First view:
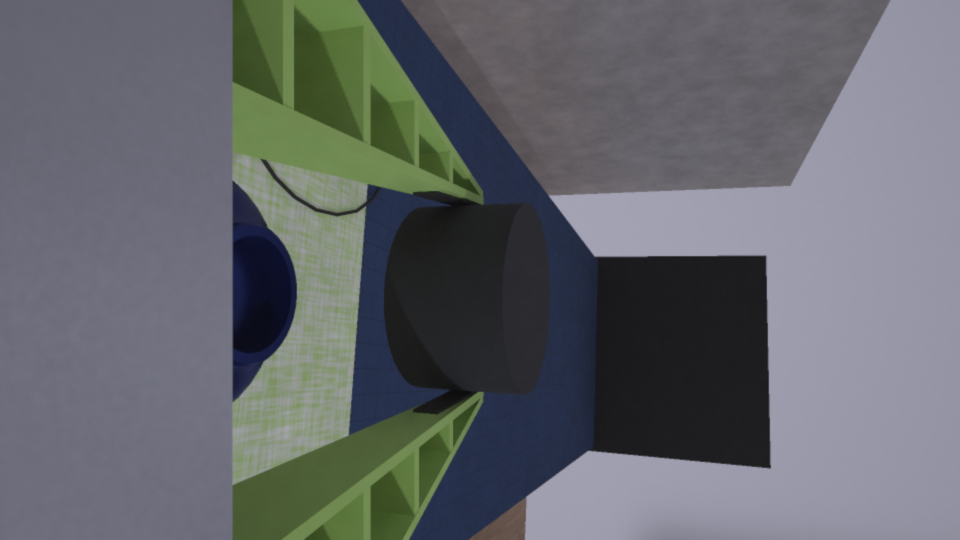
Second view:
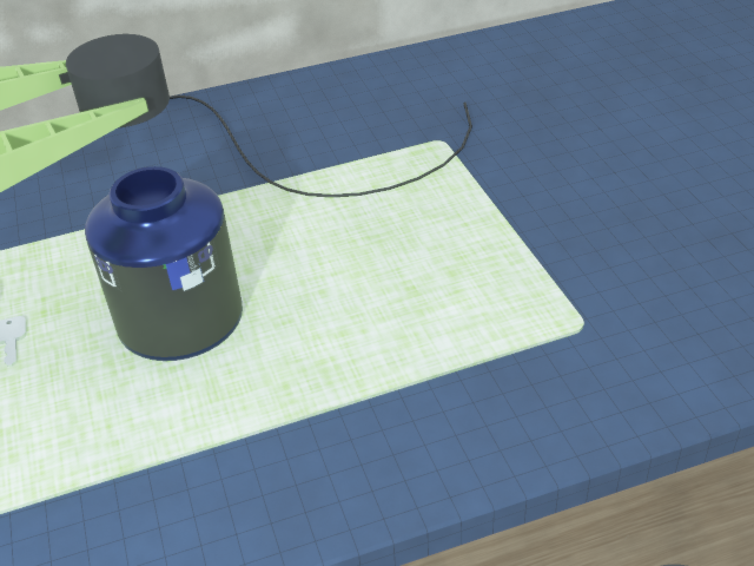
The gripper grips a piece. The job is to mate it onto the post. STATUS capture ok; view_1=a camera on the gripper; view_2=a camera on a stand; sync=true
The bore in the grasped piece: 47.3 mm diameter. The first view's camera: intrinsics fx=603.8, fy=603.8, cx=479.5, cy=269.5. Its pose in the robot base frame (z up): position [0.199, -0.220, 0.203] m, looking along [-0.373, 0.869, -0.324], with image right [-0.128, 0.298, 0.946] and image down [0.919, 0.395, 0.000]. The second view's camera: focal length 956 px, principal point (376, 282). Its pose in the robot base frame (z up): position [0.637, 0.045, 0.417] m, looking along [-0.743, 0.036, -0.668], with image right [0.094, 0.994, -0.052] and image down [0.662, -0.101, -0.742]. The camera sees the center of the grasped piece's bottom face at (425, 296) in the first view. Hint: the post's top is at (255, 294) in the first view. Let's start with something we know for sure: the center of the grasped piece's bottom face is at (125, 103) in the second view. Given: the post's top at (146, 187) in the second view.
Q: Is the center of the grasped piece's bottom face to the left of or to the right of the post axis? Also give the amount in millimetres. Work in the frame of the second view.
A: 0.5 mm right
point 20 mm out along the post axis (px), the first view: (308, 295)
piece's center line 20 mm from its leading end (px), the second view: (116, 73)
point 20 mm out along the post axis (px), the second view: (139, 160)
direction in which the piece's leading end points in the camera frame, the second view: [0.05, 0.74, 0.67]
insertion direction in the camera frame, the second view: [0.05, 0.74, 0.67]
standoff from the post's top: 59.3 mm
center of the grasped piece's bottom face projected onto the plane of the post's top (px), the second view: (146, 186)
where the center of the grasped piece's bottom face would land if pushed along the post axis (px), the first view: (256, 294)
